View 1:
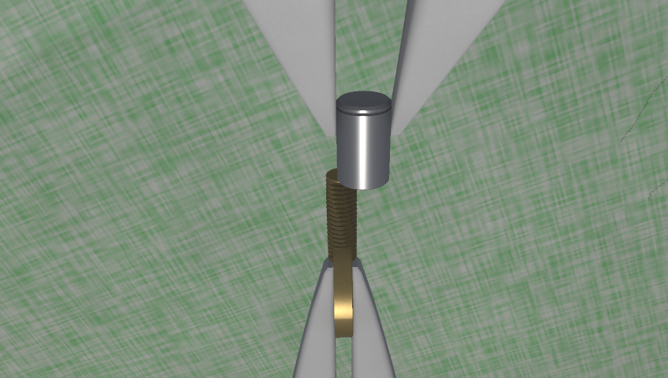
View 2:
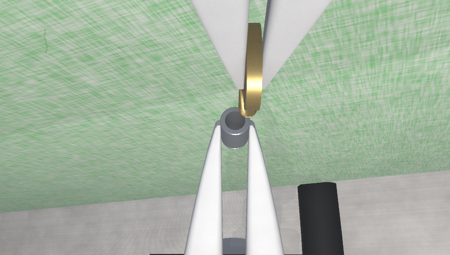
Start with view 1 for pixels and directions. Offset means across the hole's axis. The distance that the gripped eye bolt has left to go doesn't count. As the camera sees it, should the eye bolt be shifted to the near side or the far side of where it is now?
the near side
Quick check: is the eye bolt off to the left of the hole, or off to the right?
It's off to the left.
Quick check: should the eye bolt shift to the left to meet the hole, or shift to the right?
It should shift to the right.
